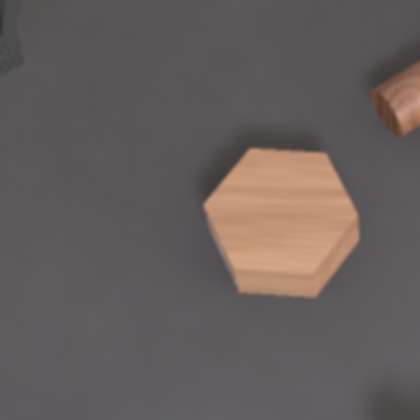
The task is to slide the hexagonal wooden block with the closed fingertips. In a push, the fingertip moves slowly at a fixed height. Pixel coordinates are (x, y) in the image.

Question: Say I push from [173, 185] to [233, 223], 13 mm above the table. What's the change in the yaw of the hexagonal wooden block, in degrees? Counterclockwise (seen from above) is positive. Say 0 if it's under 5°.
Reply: 13

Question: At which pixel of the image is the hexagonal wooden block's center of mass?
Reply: [282, 222]
